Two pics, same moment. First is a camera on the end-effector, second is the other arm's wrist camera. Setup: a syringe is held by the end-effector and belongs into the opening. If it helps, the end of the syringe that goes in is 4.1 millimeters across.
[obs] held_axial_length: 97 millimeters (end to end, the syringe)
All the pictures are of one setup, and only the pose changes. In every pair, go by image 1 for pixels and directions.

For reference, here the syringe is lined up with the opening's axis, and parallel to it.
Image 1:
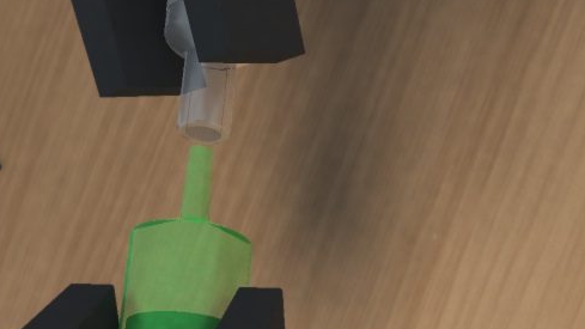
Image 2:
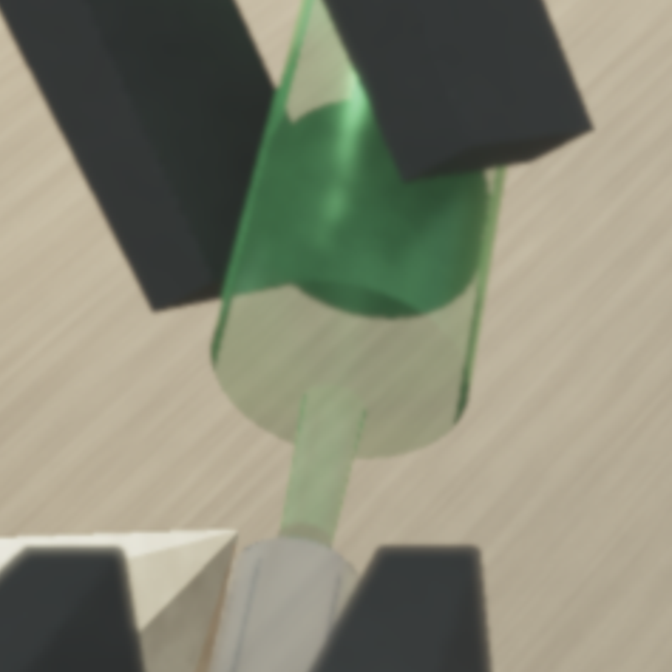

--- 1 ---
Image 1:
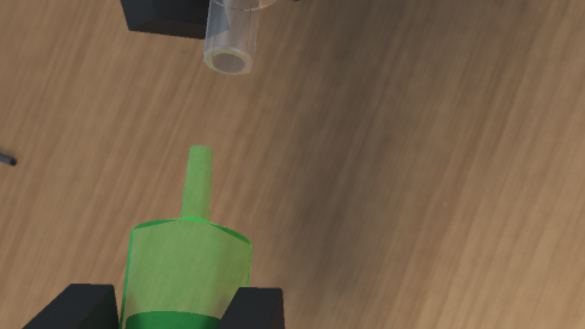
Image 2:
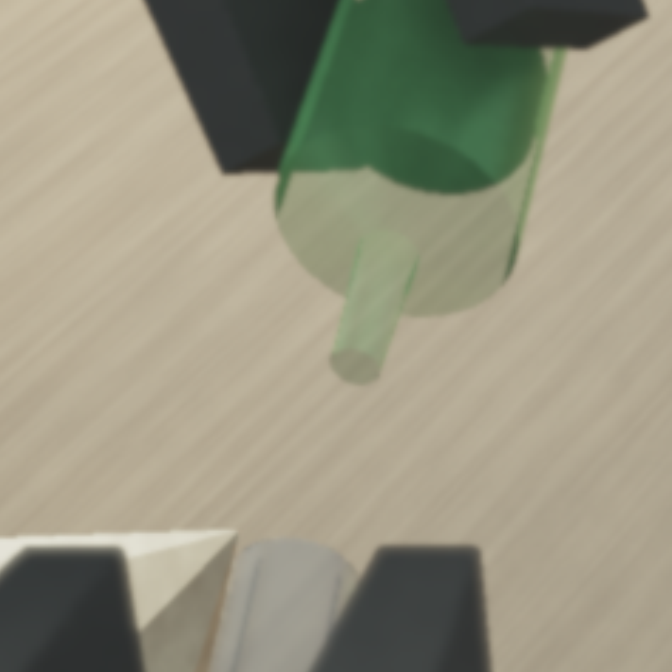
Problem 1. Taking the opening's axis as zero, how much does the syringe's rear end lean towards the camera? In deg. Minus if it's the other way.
-3.8

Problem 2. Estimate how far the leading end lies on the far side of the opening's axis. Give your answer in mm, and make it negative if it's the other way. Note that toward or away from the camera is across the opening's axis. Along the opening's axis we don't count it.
-0.2

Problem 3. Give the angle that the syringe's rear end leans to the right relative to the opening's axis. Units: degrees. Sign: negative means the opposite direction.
0.6

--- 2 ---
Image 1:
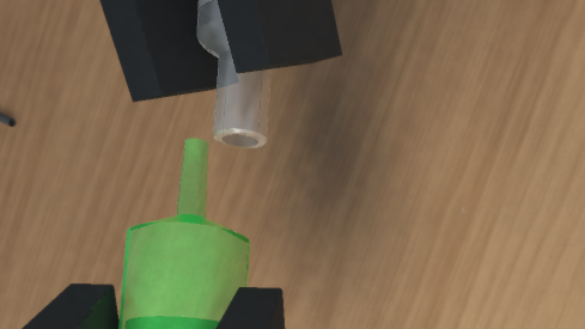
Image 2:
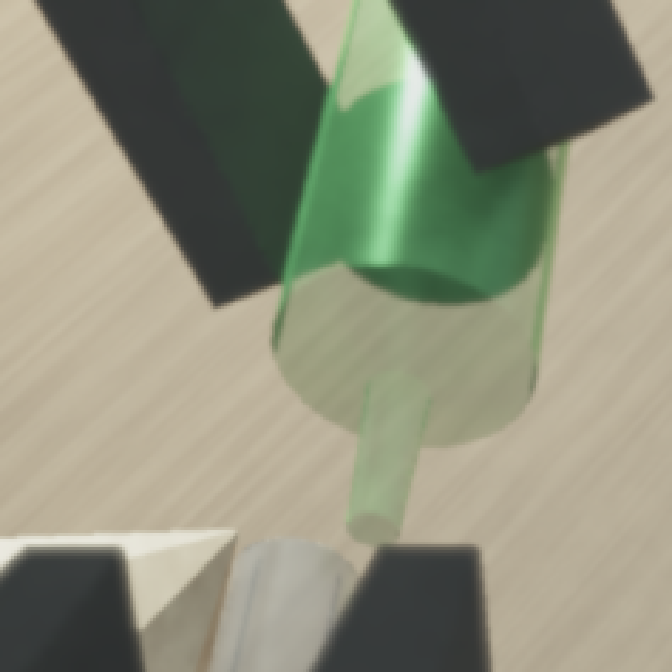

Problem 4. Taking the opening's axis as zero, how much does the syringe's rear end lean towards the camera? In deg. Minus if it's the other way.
0.0

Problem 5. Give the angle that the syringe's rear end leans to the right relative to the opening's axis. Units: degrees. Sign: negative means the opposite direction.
0.0

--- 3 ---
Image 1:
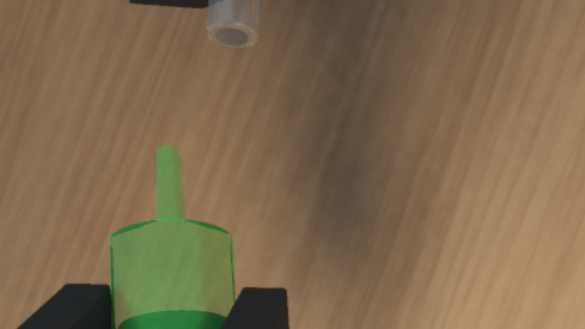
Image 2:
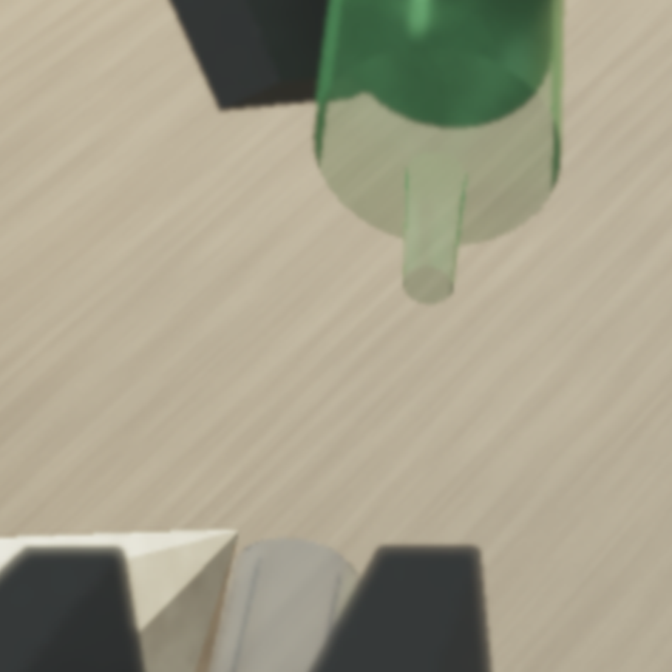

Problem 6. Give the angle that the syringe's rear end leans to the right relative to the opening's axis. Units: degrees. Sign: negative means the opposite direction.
6.2
